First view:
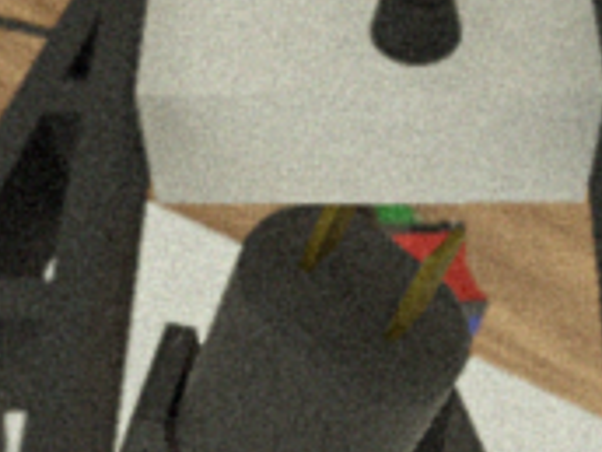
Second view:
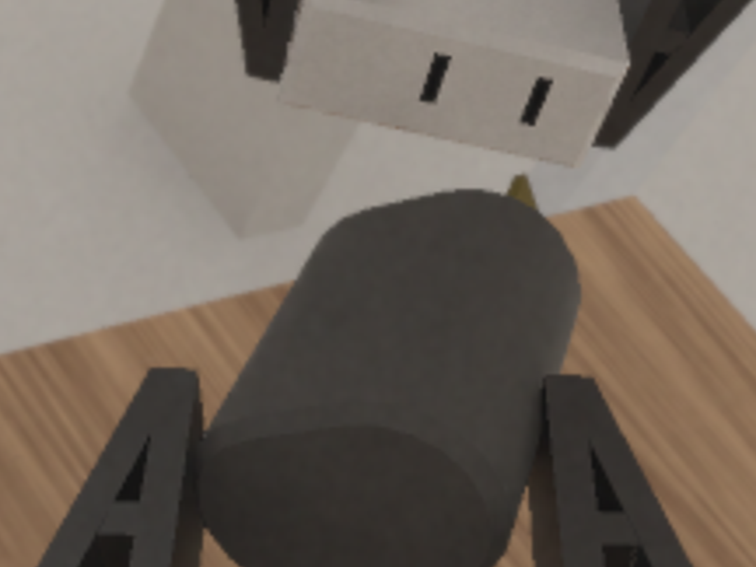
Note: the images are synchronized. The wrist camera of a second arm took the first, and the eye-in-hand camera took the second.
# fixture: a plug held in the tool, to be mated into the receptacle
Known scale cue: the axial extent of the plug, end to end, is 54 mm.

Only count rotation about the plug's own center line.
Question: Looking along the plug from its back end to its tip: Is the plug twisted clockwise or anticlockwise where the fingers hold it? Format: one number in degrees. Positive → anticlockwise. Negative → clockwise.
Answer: 22.9

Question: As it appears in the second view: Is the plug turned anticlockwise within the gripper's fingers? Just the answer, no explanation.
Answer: Yes

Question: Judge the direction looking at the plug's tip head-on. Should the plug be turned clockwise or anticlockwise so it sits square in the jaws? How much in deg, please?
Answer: 22.9° anticlockwise

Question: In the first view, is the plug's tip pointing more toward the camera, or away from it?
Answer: Toward
